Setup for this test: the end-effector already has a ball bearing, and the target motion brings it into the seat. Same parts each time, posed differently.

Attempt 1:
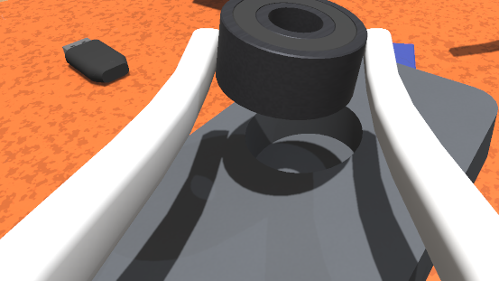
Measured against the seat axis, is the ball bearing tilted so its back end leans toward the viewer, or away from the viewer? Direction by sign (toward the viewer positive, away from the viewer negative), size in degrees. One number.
-1
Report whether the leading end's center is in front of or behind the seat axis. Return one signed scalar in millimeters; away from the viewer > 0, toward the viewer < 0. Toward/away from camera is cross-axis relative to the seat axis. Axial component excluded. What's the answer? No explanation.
-10.1

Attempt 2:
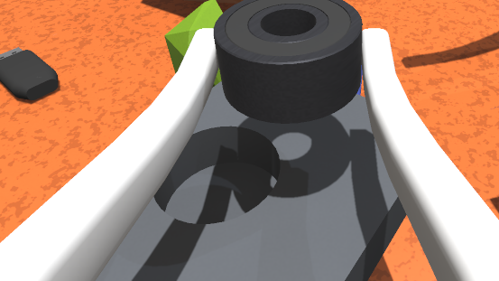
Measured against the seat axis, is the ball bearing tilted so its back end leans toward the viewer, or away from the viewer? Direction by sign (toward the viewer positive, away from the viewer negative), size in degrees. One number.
-2

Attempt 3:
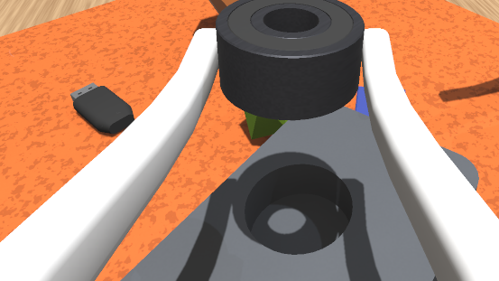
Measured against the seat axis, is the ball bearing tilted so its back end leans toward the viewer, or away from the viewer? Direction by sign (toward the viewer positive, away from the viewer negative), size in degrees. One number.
-4
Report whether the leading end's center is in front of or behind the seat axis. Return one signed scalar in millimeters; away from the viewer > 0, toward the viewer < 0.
-3.8

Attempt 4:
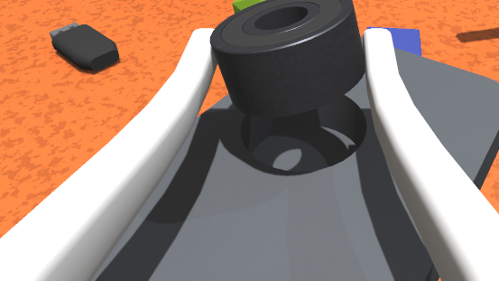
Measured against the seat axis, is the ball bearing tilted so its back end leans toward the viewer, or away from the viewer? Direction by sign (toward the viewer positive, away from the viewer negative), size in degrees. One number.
-8
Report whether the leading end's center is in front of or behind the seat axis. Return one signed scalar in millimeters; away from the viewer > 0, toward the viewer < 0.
-3.6

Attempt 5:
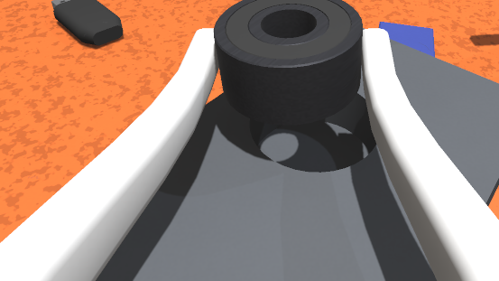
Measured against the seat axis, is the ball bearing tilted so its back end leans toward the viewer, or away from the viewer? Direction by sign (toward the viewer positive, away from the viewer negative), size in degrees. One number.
0
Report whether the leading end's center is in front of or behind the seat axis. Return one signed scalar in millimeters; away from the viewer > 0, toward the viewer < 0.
1.2

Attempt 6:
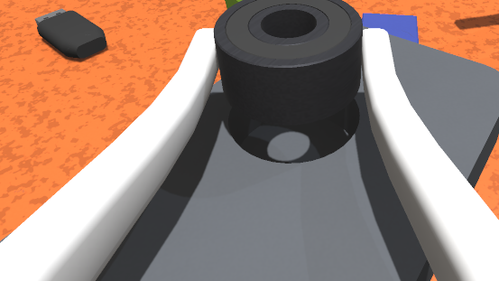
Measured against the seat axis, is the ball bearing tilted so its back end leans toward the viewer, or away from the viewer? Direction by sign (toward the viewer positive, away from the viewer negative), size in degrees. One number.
0
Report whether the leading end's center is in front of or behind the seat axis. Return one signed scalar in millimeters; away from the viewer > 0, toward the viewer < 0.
0.0

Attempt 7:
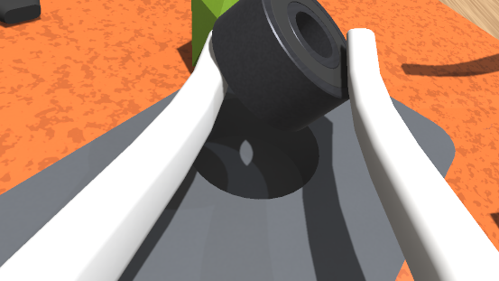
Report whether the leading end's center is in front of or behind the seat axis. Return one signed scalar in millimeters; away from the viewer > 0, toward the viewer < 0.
6.0
